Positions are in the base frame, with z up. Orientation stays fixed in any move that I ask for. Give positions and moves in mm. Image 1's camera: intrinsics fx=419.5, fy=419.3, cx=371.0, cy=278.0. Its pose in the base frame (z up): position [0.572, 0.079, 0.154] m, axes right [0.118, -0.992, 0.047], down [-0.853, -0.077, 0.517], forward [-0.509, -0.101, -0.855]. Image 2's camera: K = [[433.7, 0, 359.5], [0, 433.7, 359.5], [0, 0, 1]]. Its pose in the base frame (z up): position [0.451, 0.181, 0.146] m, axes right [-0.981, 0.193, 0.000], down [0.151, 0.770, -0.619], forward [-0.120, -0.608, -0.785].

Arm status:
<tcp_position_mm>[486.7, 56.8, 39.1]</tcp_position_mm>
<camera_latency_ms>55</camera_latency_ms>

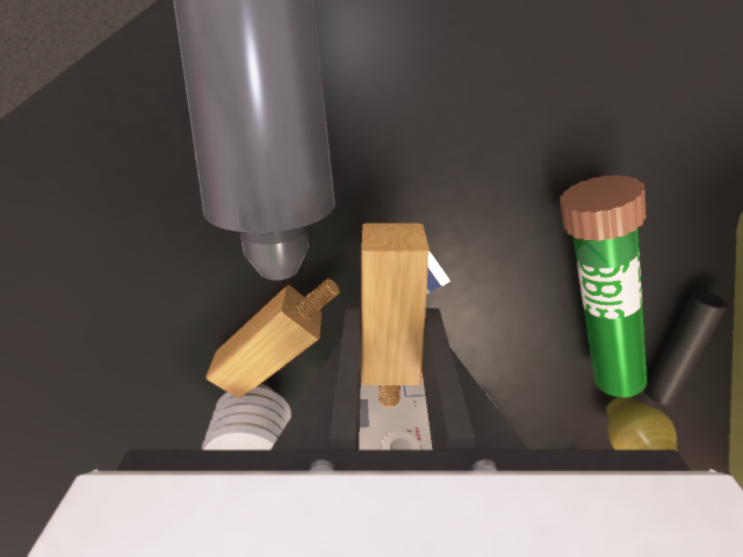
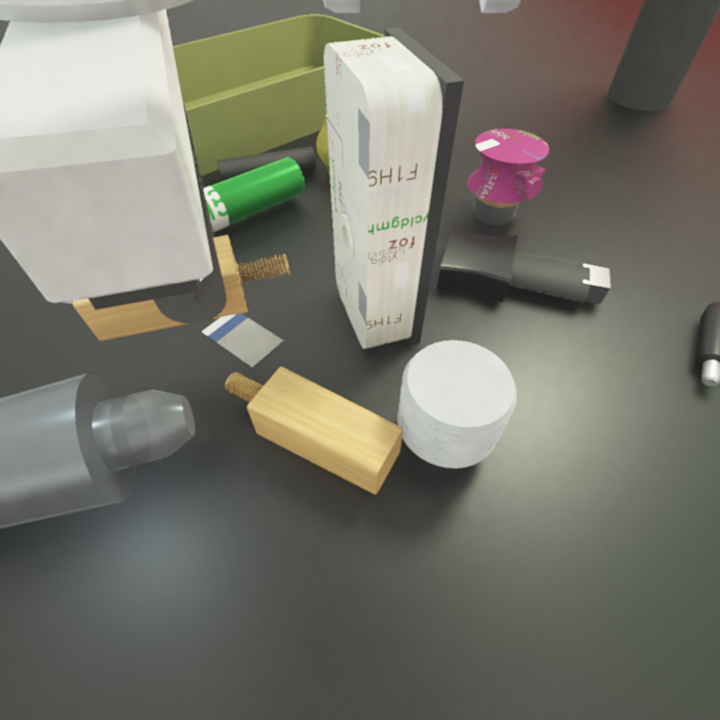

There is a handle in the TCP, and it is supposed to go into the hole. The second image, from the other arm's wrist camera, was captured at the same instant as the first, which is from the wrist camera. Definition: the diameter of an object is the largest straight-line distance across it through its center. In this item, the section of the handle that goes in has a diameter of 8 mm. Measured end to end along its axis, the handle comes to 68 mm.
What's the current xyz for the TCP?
[486.7, 56.8, 39.1]

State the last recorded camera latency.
55 ms
